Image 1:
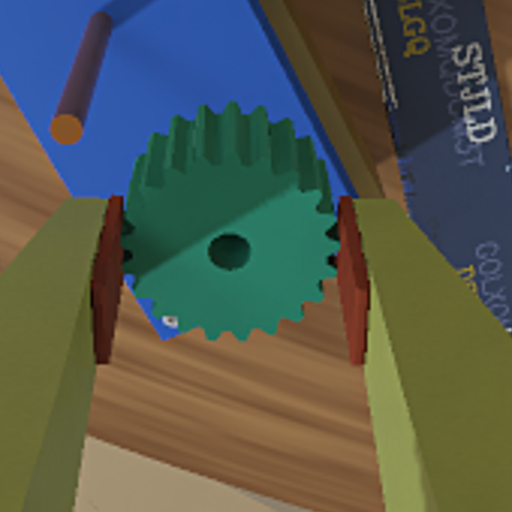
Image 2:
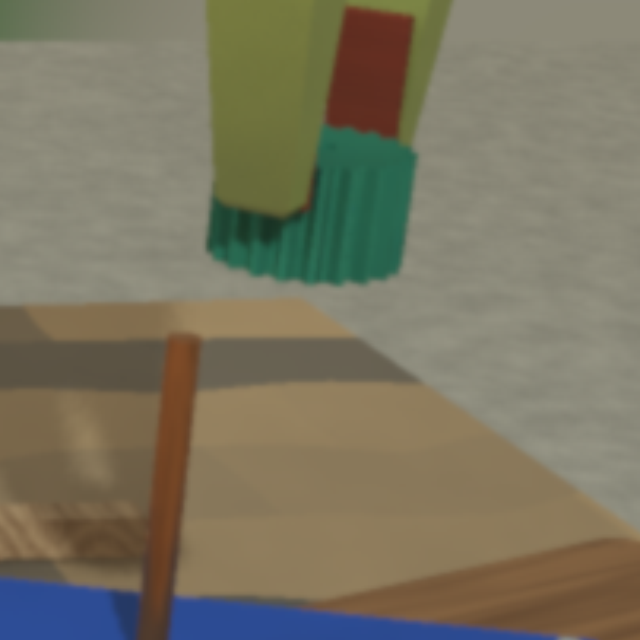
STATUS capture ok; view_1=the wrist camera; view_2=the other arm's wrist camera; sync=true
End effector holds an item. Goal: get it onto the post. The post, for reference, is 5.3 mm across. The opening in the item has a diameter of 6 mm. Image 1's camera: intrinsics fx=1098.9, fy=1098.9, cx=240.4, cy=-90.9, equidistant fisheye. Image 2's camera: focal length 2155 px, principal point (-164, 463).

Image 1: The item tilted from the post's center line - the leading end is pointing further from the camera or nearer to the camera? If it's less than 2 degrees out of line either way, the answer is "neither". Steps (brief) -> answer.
If it were straight, the item would be seen about 26° from end-on
It's seen about 27° from end-on
Its tail end leans 27 - 26 = 1° further from the camera, so its leading end points nearer to the camera
Answer: neither
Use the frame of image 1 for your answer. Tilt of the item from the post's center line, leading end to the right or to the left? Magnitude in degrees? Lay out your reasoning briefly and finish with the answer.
Leading end at (229, 193)
10 mm back along its center line: (229, 224)
If it were straight, that would be at (230, 223)
The difference has a component of 1.0 px to the left
At about 6.89 px/mm, that's 1.0 / 6.89 = 0.1 mm
Its tail end leans asin(0.1 / 10) = 1° that way, so its leading end points to the right
Answer: right, 1 degree
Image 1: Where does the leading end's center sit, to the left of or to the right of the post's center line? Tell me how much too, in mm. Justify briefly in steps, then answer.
Leading end at (229, 193), post at (66, 129)
Gap along the axis ≈ 8.8 mm
Pushed straight on, it lands at (229, 169)
Its miss has a component of 167.0 px to the right
Scale that way ≈ 6.27 px/mm
Offset = 167.0 / 6.27 = 26.6 mm
Answer: right, 26.6 mm
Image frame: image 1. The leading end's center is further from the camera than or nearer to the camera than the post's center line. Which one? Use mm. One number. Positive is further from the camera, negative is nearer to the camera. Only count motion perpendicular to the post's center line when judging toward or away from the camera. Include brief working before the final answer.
Image 1: leading end at (229, 193), post at (66, 129)
Image 2: leading end at (302, 257), post at (184, 337)
Let g be the gap along the axis, d the offset away from image 1's camera, and s the offset to the right in image 1
s ≈ 26.6 mm
In image 1 it looks 1.7 mm out along the axis: 0.41 g + 0.9 d - 0.17 s = 1.7
In image 2 it looks 14.4 mm out along the axis: 0.96 g - 0.16 d + 0.24 s = 14.4
Solving: g = 8.8 mm, d = 2.9 mm
Answer: +2.9
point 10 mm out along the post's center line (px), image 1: (58, 155)
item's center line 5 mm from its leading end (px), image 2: (306, 226)
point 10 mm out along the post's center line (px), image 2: (191, 274)
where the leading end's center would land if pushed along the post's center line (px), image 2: (295, 310)
